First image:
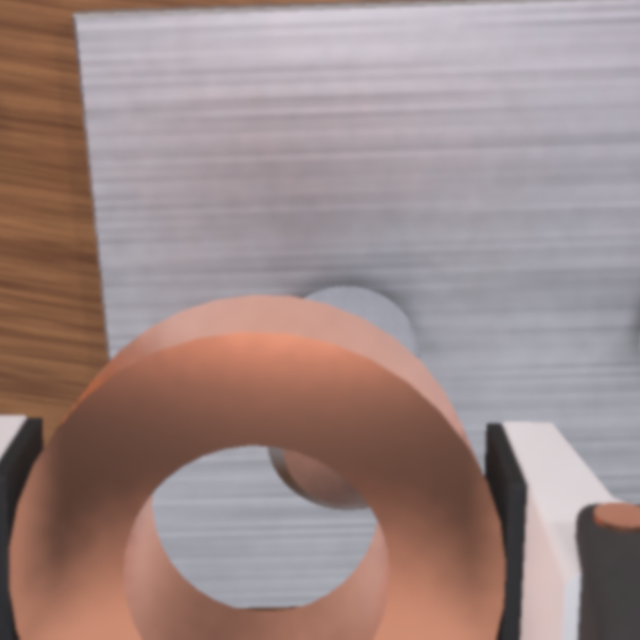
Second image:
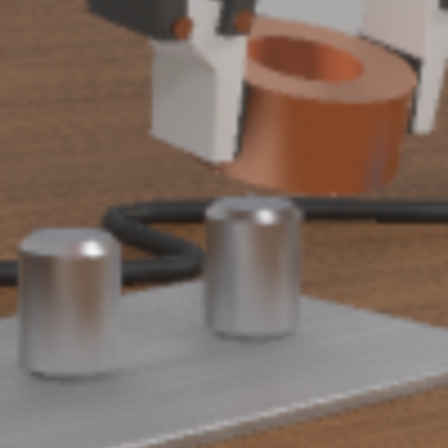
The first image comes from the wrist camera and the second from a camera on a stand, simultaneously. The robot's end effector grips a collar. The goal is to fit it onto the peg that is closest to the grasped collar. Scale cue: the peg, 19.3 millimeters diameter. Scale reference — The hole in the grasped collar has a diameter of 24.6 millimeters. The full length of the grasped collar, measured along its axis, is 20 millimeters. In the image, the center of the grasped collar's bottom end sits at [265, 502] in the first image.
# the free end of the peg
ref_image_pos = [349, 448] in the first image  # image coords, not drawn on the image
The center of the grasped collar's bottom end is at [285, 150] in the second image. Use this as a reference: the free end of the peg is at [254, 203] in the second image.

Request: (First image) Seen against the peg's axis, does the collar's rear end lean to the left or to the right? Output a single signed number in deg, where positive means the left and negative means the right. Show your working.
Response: Leading end at [265, 502]
10 mm back along its center line: [261, 536]
If it were straight, that would be at [261, 559]
The difference has a component of 0.0 px to the left
At about 9.99 px/mm, that's 0.0 / 9.99 = 0.0 mm
Its rear end leans asin(0.0 / 10) = 0° that way
Answer: 0
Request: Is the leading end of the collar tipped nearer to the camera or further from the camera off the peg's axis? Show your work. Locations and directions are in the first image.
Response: If it were straight, the collar would be seen about 33° from end-on
It's seen about 20° from end-on
Its rear end leans 33 - 20 = 13° nearer to the camera, so its leading end points further from the camera
Answer: further
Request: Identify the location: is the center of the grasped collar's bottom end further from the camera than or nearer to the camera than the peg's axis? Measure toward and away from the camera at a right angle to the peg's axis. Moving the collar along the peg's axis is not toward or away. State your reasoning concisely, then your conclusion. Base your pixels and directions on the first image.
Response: The first image: leading end at [265, 502], peg at [349, 448]
The second image: leading end at [285, 150], peg at [254, 203]
Let g be the gap along the axis, d the offset away from the first image's camera, and s the offset to the right in the first image
s ≈ -9.3 mm
In the first image it looks 5.4 mm out along the axis: 0.51 g + 0.86 d + 0.05 s = 5.4
In the second image it looks 10.6 mm out along the axis: 0.98 g + 0.14 d - 0.13 s = 10.6
Solving: g = 9.4 mm, d = 1.2 mm
Answer: further
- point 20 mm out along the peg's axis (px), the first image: [354, 553]
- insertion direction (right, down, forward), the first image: [0.02, -0.34, 0.94]
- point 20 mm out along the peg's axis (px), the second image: [256, 103]
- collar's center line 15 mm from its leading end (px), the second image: [299, 81]
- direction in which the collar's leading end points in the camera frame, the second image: [-0.19, 0.92, 0.35]
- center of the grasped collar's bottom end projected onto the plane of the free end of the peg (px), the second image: [284, 196]
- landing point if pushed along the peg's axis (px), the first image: [268, 456]
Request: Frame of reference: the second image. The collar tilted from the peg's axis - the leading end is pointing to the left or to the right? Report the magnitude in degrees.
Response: left, 9 deg
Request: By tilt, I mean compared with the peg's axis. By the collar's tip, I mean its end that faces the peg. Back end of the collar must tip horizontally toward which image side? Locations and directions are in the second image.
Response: Left
